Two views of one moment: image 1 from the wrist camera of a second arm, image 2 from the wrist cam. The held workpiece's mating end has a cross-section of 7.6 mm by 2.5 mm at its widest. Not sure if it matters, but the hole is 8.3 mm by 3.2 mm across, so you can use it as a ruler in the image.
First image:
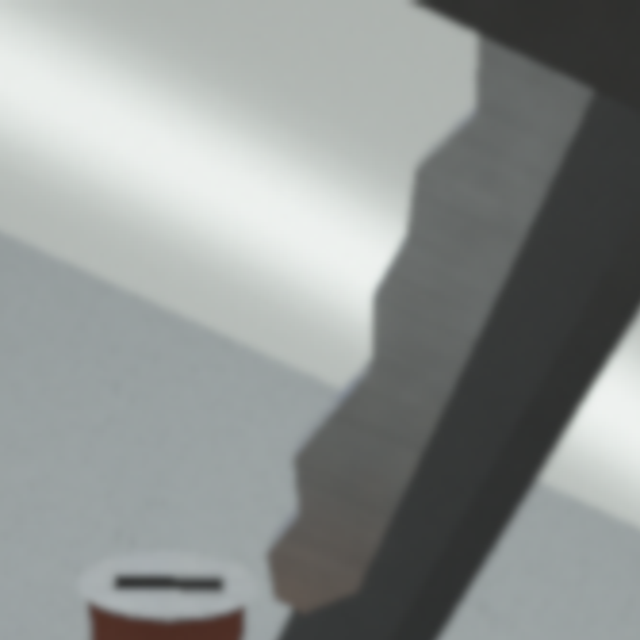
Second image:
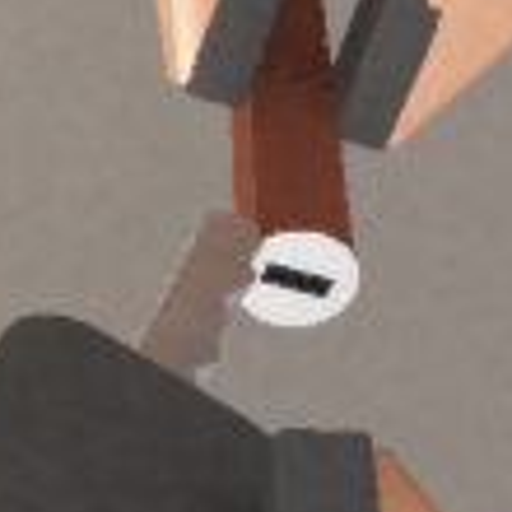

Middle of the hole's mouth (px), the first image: (168, 583)
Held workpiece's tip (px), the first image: (291, 598)
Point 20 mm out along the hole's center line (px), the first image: (167, 286)
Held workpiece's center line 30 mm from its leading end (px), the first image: (495, 125)
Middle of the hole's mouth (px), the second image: (296, 280)
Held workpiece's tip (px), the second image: (240, 228)
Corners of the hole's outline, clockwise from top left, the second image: (267, 260), (337, 279), (325, 299), (256, 281)
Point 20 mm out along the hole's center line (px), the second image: (307, 413)
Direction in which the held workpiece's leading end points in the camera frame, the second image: [0.22, -0.56, 0.80]
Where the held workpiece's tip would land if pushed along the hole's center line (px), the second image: (239, 219)
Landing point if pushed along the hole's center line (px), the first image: (290, 616)
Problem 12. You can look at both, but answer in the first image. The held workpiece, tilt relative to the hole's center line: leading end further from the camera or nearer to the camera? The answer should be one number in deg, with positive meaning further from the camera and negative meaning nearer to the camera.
10
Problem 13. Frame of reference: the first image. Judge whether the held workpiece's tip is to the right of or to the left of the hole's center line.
Right
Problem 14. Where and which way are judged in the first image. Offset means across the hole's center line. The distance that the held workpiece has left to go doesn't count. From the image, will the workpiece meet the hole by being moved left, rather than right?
Yes
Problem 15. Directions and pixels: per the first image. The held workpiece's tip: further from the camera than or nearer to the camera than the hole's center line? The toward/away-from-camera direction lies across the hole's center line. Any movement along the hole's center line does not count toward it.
Nearer
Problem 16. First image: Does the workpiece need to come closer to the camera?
No.
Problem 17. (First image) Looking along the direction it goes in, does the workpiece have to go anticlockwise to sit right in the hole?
Yes
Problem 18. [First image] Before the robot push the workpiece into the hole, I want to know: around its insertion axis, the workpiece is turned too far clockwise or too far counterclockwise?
Too far clockwise
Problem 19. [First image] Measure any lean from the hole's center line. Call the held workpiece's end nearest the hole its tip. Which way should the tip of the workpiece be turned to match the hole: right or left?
Right
